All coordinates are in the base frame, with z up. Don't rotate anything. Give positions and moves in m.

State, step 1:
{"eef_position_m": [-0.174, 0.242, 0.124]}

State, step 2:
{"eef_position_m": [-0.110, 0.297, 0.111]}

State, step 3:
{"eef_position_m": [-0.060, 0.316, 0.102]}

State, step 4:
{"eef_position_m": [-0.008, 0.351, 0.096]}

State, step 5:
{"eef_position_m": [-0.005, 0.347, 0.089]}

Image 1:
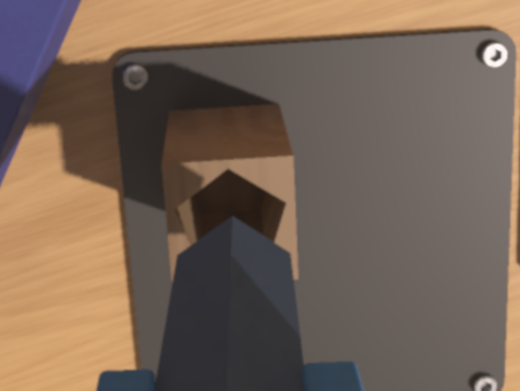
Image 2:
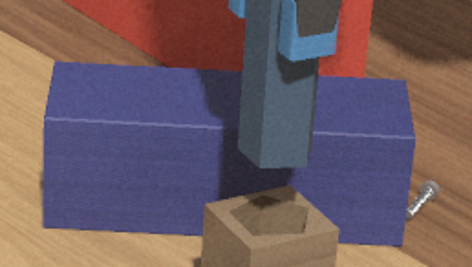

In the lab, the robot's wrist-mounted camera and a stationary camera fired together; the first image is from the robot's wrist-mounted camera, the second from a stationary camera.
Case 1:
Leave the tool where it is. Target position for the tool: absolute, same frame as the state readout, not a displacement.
[-0.005, 0.347, 0.089]
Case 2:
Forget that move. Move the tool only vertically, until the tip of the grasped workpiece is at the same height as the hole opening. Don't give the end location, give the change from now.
[0.000, 0.000, -0.019]
